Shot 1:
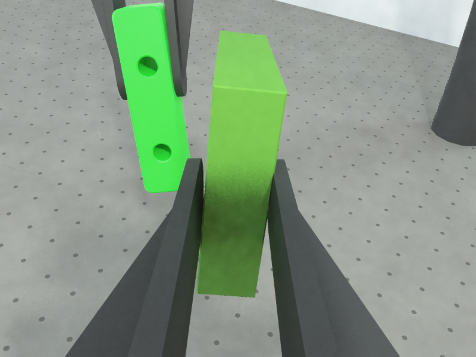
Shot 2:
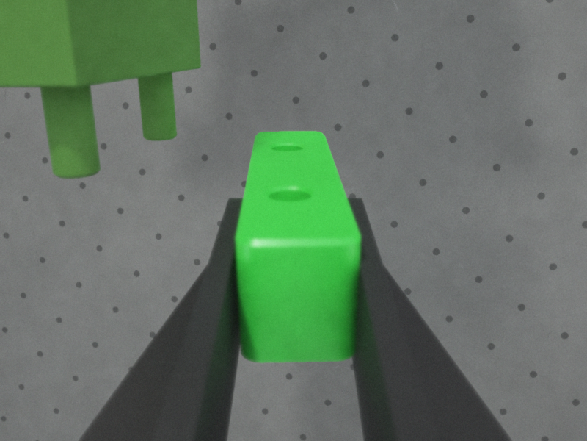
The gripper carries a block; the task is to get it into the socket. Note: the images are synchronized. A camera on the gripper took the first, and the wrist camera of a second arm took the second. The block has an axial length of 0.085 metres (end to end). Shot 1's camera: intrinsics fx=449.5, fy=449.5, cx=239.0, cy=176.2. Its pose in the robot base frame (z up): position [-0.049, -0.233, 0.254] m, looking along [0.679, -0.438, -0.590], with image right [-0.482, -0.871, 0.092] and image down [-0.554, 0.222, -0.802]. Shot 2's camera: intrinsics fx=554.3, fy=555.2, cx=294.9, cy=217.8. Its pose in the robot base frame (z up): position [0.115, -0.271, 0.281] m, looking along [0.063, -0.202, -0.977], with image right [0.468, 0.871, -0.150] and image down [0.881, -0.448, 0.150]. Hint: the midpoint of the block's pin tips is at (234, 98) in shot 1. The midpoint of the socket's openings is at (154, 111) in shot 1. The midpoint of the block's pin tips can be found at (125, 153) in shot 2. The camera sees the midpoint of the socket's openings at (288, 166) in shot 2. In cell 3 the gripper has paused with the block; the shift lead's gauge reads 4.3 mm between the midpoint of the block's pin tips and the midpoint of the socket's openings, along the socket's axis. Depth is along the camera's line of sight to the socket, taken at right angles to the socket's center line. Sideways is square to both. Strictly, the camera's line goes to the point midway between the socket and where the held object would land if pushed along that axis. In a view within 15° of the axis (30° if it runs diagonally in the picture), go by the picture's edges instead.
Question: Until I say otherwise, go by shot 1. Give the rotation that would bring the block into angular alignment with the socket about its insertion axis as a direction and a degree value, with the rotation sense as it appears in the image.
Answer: anticlockwise 11 deg
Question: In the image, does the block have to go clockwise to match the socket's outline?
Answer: No.
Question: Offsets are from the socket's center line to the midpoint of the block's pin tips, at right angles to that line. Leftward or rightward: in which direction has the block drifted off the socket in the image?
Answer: Rightward
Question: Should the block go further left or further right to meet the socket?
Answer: left
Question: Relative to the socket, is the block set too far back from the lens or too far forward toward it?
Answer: Too far forward toward the lens, 18 mm.
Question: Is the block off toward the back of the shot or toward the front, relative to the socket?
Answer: Toward the front
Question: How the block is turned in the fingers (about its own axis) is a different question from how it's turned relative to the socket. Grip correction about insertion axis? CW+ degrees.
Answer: -5°
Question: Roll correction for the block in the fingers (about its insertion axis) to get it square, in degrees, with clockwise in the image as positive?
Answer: -5°
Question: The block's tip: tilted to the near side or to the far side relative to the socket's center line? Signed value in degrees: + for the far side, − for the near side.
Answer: -2
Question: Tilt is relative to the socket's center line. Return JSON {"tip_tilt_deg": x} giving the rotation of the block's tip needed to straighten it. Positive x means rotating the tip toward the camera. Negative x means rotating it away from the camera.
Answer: {"tip_tilt_deg": -2}
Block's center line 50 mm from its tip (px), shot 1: (235, 147)
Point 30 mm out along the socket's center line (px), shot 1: (140, 134)
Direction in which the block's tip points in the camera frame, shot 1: [-0.01, -0.46, 0.89]
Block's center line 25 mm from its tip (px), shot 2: (111, 27)
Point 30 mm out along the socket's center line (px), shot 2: (287, 22)
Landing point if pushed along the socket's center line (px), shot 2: (127, 173)
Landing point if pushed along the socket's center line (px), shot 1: (234, 96)
